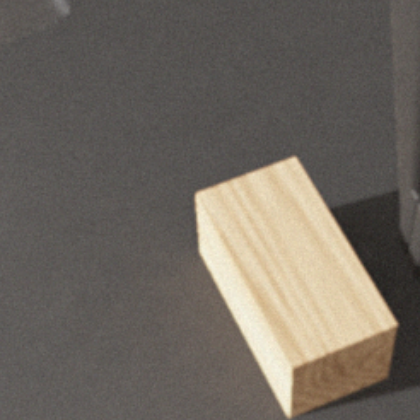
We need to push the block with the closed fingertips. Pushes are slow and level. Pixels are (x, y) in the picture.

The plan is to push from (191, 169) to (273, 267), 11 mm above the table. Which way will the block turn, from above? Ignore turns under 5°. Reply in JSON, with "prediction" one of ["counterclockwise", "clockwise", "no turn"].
{"prediction": "no turn"}
